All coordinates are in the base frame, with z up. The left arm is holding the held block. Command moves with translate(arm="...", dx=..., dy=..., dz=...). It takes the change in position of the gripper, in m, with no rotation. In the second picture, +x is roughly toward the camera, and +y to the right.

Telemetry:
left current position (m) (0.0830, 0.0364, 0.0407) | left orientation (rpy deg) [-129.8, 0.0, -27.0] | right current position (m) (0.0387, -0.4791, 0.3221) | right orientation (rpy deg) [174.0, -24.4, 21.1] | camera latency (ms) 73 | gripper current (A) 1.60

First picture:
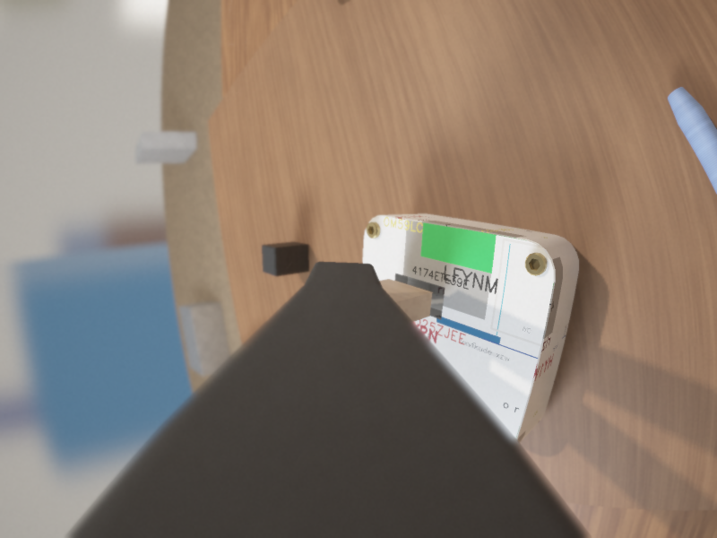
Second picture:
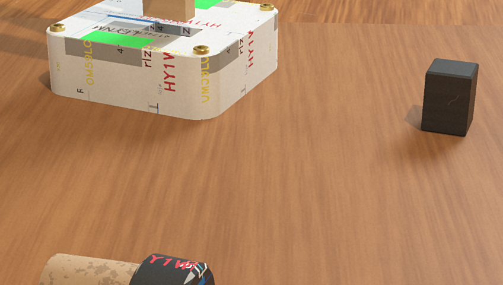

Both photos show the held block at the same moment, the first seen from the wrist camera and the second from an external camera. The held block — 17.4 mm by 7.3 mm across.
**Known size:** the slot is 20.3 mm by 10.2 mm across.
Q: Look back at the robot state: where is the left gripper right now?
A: (0.0830, 0.0364, 0.0407)
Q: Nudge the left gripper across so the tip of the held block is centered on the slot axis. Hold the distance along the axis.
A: translate(arm="left", dx=-0.0003, dy=0.0010, dz=0.0000)
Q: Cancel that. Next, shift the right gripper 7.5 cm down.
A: translate(arm="right", dx=0.0000, dy=0.0000, dz=-0.0750)
